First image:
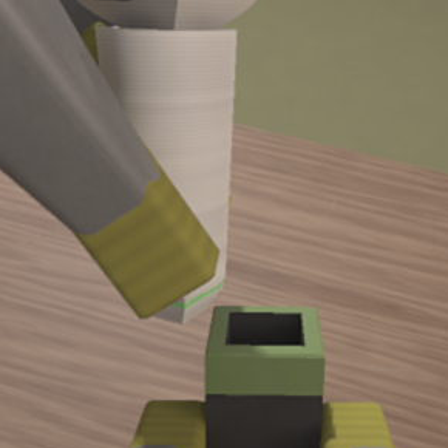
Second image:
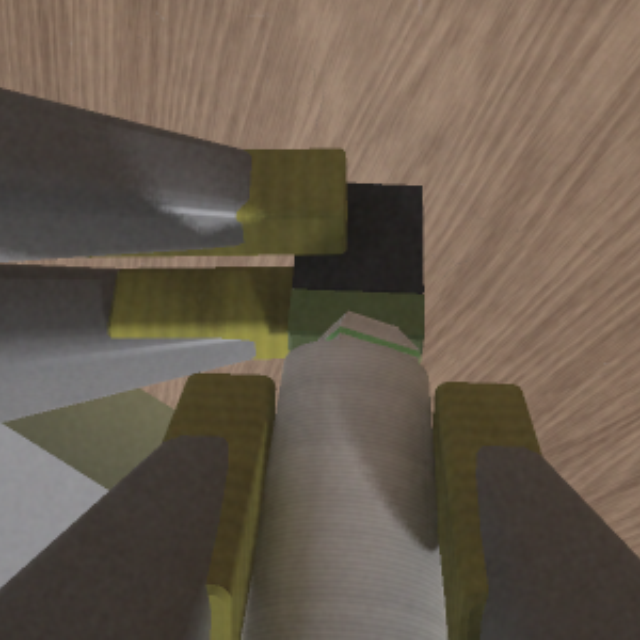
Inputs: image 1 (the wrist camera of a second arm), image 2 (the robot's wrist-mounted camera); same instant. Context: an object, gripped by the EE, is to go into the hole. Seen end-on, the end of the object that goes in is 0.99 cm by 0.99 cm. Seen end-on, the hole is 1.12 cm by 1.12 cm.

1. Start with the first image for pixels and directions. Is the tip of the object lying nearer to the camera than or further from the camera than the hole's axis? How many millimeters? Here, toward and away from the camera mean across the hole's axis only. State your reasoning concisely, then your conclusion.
The first image: tip at x=176, y=311, hole at x=265, y=328
The second image: tip at x=358, y=331, hole at x=354, y=369
Let g be the gap along the axis, d the offset away from the first image's camera, and s the offset to the right in the first image
s ≈ -13.0 mm
In the first image it looks 2.2 mm out along the axis: 0.9 g + 0.44 d + 0.03 s = 2.2
In the second image it looks 0.3 mm across the axis (right is positive): 1.0 d + 0.07 s = 0.3
Solving: g = 2.3 mm, d = 1.2 mm
=> Further, 1.2 mm

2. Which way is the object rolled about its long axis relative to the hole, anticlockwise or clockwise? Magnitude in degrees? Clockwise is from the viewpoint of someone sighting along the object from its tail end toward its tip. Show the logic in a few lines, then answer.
Across its tip, its midline runs from x=158, y=307 to x=194, y=316
Matched to the hole, that would run from x=154, y=311 to x=198, y=311
So it's rolled about 28° clockwise
=> Clockwise, 28°

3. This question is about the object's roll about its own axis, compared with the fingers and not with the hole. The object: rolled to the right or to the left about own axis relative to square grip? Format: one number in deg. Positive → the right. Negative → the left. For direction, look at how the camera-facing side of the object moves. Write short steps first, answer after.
Across its tip, its midline runs from x=158, y=307 to x=194, y=316
Square in the fingers, that would run from x=154, y=311 to x=198, y=311
So it's rolled about 28° to the left
=> -28

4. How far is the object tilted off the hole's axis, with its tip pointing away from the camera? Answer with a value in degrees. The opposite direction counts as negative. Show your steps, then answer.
If it were straight, the object would be seen about 66° from end-on
It's seen about 66° from end-on
Its tail end leans 66 - 66 = 0°
=> 0

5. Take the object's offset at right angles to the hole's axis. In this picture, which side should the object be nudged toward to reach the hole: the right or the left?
It should be nudged toward the right.

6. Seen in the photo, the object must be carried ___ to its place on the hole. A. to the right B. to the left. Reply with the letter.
A

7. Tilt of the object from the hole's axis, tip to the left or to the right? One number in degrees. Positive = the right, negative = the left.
0
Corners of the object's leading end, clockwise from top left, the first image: x=145, y=314, x=171, y=299, x=206, y=308, x=181, y=324
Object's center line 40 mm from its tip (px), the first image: x=168, y=23
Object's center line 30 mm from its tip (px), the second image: x=347, y=617
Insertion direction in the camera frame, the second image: [0.01, -0.73, 0.68]
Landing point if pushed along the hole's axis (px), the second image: x=359, y=314
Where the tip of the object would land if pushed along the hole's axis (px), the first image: x=176, y=325

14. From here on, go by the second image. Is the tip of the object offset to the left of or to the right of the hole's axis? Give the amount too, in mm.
Right, 0.3 mm

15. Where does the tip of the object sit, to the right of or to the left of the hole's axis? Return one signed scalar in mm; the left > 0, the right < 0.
-0.3
